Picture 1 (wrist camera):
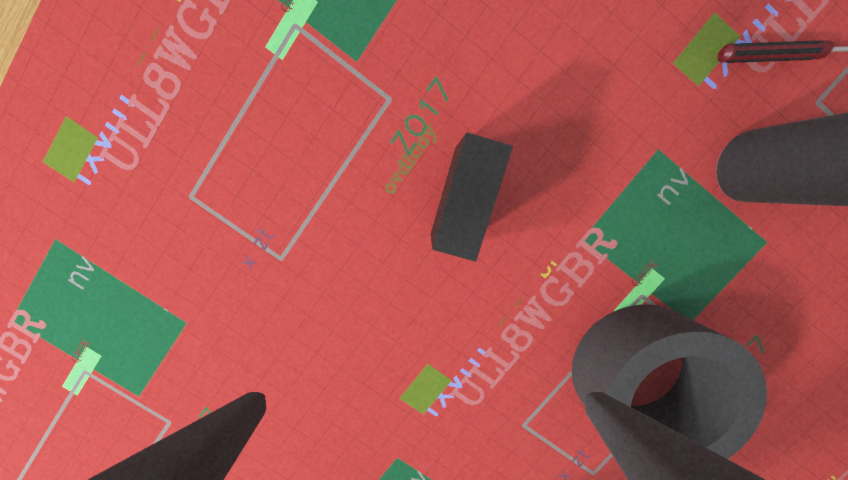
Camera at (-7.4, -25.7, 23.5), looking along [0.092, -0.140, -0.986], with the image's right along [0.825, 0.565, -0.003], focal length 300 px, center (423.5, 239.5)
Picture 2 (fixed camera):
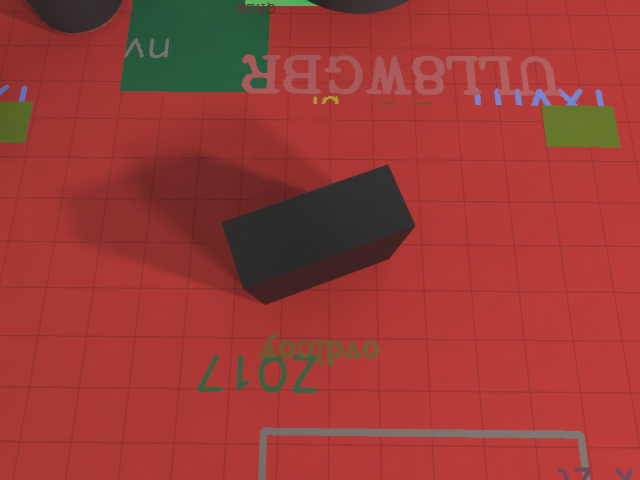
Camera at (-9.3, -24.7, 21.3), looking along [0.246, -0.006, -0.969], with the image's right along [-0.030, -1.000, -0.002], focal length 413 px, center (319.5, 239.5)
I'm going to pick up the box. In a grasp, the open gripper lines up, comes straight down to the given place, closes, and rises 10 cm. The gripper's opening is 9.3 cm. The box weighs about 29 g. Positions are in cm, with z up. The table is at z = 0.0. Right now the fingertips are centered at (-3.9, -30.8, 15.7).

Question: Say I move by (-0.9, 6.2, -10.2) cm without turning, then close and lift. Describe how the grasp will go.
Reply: It's held firmly, and lifts cleanly.

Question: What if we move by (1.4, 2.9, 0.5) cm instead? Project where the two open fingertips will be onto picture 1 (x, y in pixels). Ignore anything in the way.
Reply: (356, 360) and (705, 360)

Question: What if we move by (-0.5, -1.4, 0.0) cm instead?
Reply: (227, 427) and (541, 427)
